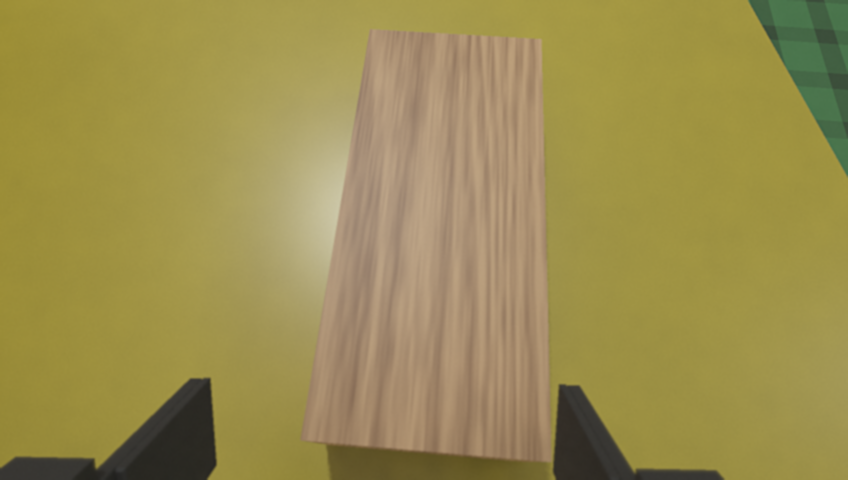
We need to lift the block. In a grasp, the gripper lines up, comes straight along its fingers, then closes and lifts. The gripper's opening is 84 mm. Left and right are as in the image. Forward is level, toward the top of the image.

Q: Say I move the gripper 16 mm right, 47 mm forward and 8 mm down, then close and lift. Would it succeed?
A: Yes

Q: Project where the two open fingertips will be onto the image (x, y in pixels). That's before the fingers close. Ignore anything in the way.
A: (303, 256) and (583, 260)

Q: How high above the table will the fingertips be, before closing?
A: 33 mm

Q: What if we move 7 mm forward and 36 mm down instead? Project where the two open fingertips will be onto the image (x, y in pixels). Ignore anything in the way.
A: (262, 404) and (525, 409)

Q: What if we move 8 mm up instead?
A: (202, 419) and (563, 425)

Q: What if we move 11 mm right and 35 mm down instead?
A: (292, 429) and (561, 434)

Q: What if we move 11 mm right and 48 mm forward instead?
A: (281, 242) and (574, 247)

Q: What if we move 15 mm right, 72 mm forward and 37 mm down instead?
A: (325, 225) and (549, 229)
